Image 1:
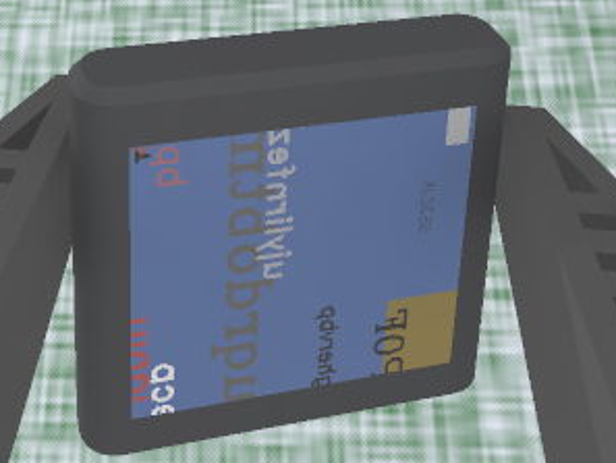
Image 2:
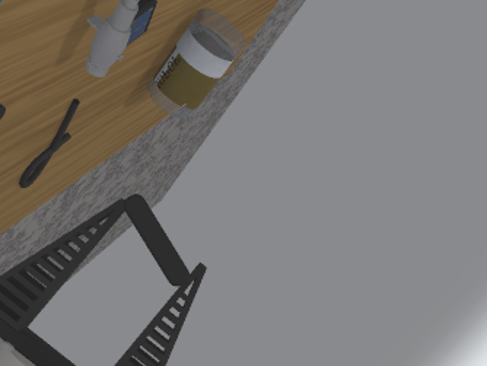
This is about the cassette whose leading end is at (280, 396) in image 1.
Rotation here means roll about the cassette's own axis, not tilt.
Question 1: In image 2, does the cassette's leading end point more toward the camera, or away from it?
toward
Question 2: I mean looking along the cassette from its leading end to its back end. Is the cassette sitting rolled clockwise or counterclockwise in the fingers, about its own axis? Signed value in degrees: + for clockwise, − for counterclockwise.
19
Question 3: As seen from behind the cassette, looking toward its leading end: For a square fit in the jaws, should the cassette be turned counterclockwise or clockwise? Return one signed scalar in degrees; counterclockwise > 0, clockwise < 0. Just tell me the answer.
-19
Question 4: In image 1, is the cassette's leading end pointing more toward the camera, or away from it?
away
